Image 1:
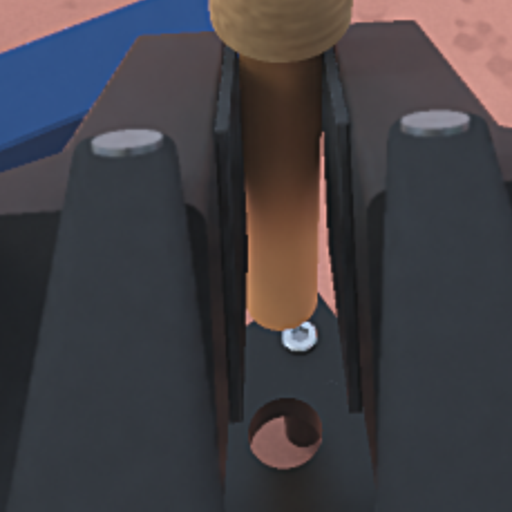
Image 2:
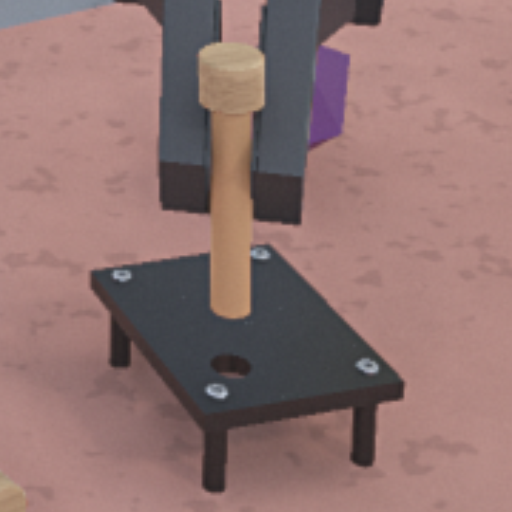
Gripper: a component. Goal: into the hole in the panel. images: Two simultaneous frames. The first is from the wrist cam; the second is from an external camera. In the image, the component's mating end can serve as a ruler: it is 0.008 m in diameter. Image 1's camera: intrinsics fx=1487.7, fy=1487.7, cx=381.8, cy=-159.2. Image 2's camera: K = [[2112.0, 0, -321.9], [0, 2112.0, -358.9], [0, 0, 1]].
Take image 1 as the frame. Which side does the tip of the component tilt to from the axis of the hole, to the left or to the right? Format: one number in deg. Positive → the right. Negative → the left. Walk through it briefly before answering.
Tip at (281, 298)
30 mm back along its center line: (281, 127)
If it were straight, that would be at (272, 128)
The difference has a component of 9.3 px to the right
At about 10.1 px/mm, that's 9.3 / 10.1 = 0.9 mm
Its top leans asin(0.9 / 30) = 2° that way, so its tip points to the left
So: -2
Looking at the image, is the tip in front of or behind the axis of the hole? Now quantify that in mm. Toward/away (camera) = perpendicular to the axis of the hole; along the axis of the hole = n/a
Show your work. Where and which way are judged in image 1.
Image 1: tip at (281, 298), hole at (285, 432)
Image 2: tip at (230, 307), hole at (231, 365)
Let g be the gap along the axis, d the offset away from image 1's camera, and s the offset to the right in image 1
s ≈ 0.4 mm
In image 1 it looks 14.0 mm out along the axis: 0.47 g + 0.88 d = 14.0
In image 2 it looks 11.5 mm out along the axis: 0.85 g - 0.53 d + 0.01 s = 11.5
Solving: g = 17.6 mm, d = 6.5 mm
So: Behind, 6.5 mm
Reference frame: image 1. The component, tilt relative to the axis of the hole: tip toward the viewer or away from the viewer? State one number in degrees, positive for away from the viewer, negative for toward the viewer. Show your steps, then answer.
If it were straight, the component would be seen about 33° from end-on
It's seen about 33° from end-on
Its top leans 33 - 33 = 0°
So: 0
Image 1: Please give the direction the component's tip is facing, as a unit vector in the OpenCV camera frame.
[-0.04, 0.76, 0.64]
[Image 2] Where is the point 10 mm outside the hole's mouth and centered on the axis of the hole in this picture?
(232, 323)
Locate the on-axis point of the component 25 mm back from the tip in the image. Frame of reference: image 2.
(231, 198)
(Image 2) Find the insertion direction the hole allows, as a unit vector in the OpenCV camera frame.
[0.03, 0.97, 0.24]
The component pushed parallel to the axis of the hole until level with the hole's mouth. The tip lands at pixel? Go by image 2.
(227, 382)
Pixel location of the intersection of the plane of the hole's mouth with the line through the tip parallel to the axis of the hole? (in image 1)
(286, 381)
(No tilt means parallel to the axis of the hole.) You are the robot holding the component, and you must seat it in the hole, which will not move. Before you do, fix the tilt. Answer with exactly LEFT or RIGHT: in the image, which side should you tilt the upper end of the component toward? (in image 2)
RIGHT
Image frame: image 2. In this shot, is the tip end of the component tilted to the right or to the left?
It's tilted to the right.
